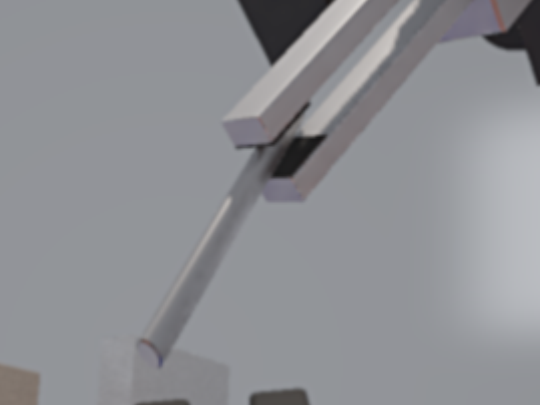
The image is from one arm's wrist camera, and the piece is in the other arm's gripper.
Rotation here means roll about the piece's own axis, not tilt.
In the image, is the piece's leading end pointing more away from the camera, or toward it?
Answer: toward
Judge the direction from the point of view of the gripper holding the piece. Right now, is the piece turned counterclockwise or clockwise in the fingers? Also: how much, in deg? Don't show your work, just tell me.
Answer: 15 deg counterclockwise
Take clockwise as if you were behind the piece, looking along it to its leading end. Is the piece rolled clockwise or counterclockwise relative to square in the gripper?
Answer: counterclockwise
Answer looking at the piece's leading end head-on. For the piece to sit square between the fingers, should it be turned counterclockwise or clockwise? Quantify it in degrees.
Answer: 15 deg counterclockwise
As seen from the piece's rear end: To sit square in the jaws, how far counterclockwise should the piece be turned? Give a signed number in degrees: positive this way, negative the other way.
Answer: -15
